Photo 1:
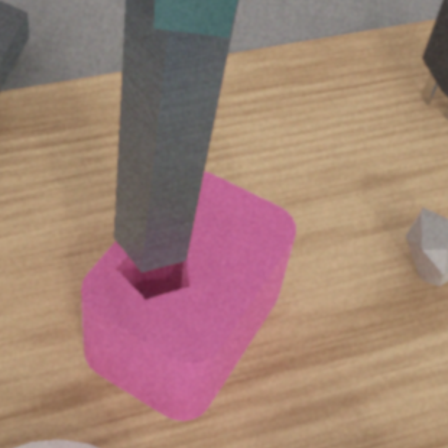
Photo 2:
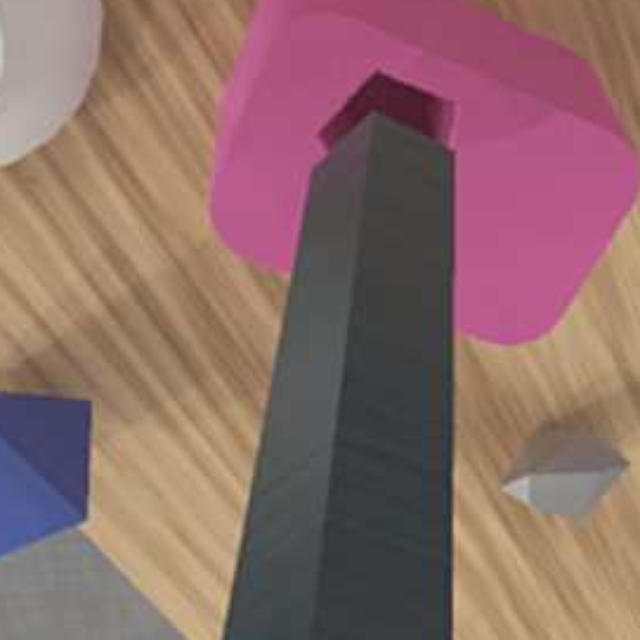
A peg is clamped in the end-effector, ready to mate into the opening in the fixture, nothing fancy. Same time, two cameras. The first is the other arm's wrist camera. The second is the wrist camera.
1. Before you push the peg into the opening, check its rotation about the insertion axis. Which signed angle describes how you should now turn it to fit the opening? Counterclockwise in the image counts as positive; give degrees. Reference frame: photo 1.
+2°
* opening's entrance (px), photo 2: [391, 140]
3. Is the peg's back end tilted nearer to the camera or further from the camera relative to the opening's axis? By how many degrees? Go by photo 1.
nearer, 7°
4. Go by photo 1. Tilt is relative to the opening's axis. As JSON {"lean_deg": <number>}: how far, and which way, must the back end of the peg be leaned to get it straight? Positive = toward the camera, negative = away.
{"lean_deg": -7}
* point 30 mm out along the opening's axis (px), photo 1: [160, 201]
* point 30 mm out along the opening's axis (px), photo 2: [406, 236]
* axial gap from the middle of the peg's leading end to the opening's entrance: 15.0 mm
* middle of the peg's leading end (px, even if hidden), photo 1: [153, 240]
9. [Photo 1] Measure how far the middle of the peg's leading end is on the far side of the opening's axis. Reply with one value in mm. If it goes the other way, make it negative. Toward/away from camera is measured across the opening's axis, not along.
-1.6
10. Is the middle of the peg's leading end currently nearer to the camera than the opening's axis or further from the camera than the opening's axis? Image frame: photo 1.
nearer
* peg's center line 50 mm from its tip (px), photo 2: [367, 396]
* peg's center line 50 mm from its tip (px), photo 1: [167, 128]
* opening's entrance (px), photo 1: [155, 267]
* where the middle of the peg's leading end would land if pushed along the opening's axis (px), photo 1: [151, 271]
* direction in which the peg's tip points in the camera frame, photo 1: [-0.05, 0.59, 0.80]
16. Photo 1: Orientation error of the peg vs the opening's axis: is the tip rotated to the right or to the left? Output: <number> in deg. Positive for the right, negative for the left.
-2
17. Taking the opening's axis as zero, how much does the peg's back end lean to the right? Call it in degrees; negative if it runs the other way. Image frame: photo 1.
2
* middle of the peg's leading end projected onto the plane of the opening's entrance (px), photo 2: [381, 134]
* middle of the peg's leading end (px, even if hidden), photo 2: [387, 178]
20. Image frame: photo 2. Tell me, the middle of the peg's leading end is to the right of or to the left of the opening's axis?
left
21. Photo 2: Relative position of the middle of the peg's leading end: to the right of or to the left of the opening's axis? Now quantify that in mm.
left, 1.5 mm
